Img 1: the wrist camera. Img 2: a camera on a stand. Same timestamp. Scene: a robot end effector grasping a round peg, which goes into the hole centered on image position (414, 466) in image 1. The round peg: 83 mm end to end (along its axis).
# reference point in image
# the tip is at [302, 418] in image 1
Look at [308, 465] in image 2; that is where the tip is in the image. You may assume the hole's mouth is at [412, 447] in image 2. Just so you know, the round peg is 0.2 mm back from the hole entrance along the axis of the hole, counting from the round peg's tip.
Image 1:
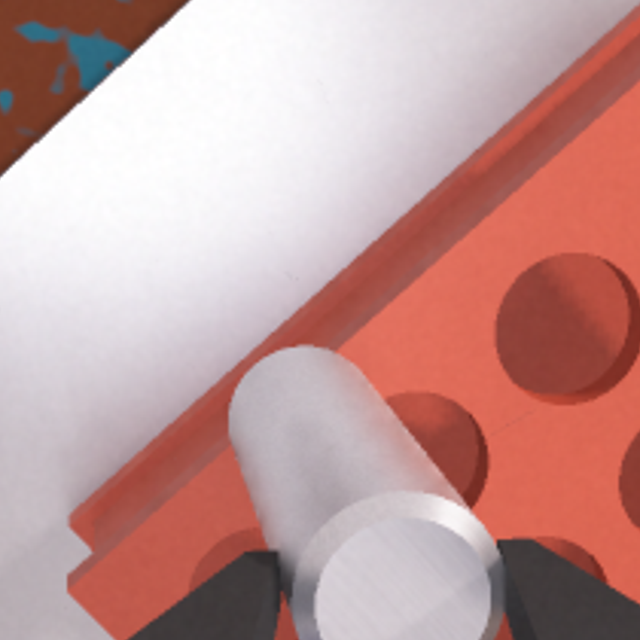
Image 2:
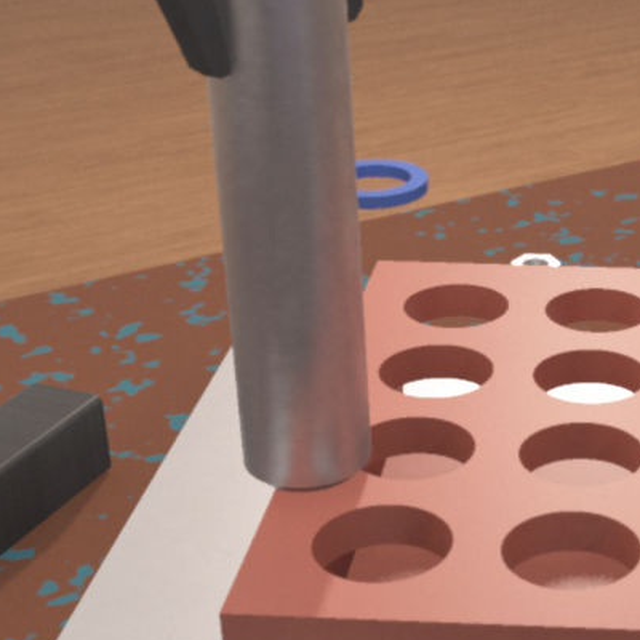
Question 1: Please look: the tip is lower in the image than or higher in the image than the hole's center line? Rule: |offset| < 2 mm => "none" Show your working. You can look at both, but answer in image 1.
Tip at [302, 418], hole at [414, 466]
Gap along the axis ≈ 0.2 mm
Pushed straight in, it lands at [301, 417]
Its miss has a component of 51.6 px up in the image
Scale that way ≈ 6.98 px/mm
Offset = 51.6 / 6.98 = 7.4 mm
Answer: higher
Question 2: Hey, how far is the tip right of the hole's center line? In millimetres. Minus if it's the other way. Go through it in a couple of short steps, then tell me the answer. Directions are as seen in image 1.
Tip at [302, 418], hole at [414, 466]
Gap along the axis ≈ 0.2 mm
Pushed straight in, it lands at [301, 417]
Its miss has a component of 113.0 px left
Scale that way ≈ 7.07 px/mm
Offset = 113.0 / 7.07 = 16.0 mm
Answer: -16.0
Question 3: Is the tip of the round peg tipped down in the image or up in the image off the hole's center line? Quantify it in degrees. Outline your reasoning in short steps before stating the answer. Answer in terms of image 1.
Tip at [302, 418]
50 mm back along its center line: [353, 511]
If it were straight, that would be at [353, 511]
The difference has a component of 0.0 px up in the image
At about 8.62 px/mm, that's 0.0 / 8.62 = 0.0 mm
Its back end leans asin(0.0 / 50) = 0° that way
Answer: 0 degrees
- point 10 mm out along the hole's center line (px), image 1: [427, 483]
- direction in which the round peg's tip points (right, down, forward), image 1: [-0.13, -0.30, 0.95]
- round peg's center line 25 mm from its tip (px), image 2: [298, 328]
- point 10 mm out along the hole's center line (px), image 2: [409, 395]
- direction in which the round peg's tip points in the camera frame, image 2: [-0.01, 0.91, 0.42]
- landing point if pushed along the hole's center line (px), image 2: [308, 466]
